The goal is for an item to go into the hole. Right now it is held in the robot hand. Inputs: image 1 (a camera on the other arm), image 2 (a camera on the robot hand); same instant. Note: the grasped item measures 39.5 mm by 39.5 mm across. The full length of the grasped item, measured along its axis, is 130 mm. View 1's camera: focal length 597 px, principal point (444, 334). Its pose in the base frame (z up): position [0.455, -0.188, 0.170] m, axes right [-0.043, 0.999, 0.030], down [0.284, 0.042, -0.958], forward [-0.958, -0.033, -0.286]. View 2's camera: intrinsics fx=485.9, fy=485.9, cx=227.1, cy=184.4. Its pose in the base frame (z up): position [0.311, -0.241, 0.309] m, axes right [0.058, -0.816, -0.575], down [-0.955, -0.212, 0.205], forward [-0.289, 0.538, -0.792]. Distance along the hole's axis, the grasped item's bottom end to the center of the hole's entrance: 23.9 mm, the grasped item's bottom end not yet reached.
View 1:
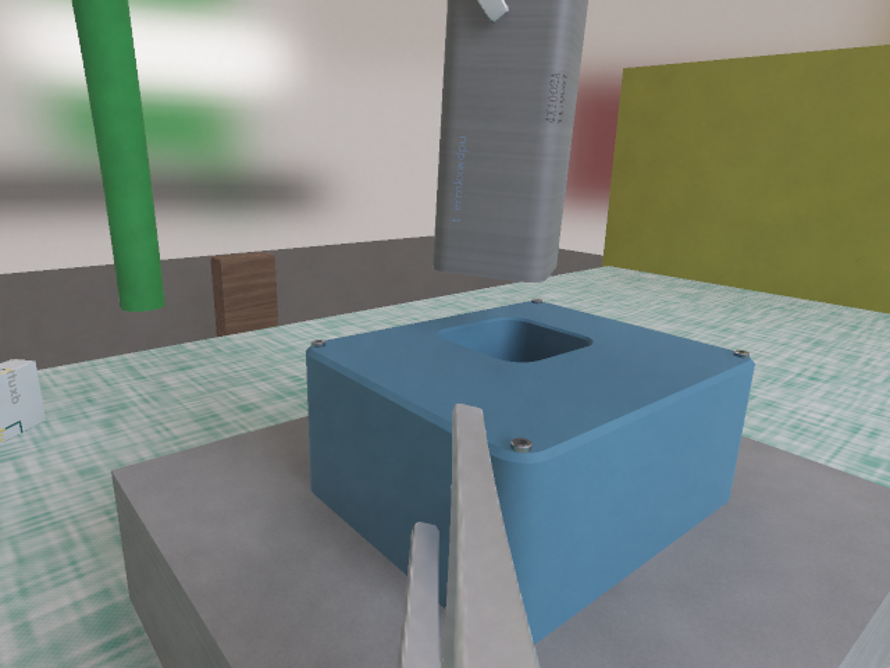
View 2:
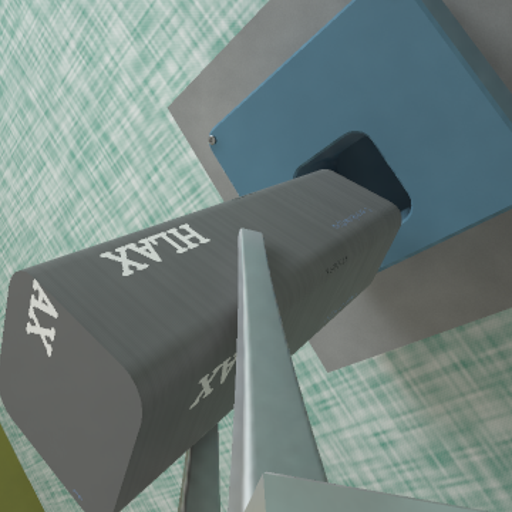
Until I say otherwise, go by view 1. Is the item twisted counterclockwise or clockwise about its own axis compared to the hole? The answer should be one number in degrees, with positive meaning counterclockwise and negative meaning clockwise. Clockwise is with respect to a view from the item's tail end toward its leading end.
+31

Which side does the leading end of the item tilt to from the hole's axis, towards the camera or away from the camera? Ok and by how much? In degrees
1° away

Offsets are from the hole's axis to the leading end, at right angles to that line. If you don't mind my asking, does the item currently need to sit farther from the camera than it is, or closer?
closer

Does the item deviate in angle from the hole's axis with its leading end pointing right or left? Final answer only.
left

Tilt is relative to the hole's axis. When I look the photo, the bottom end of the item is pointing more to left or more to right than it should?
left

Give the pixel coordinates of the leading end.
(496, 266)

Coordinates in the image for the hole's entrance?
(514, 336)

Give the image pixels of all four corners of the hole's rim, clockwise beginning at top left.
(430, 332), (512, 315), (600, 341), (518, 365)

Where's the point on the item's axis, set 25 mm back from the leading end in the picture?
(503, 195)

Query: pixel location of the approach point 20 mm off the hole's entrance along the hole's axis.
(518, 282)

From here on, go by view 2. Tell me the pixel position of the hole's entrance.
(348, 193)

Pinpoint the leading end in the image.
(341, 228)

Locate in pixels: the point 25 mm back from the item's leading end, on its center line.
(312, 245)

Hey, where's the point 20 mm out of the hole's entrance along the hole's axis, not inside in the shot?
(330, 203)

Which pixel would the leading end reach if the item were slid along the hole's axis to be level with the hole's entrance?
(362, 213)

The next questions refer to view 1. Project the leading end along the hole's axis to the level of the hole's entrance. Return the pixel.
(493, 330)

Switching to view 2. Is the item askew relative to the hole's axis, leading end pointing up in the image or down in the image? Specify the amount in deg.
2° down

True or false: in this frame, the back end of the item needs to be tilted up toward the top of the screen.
False

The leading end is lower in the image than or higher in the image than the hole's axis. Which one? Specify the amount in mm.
8.3 mm lower
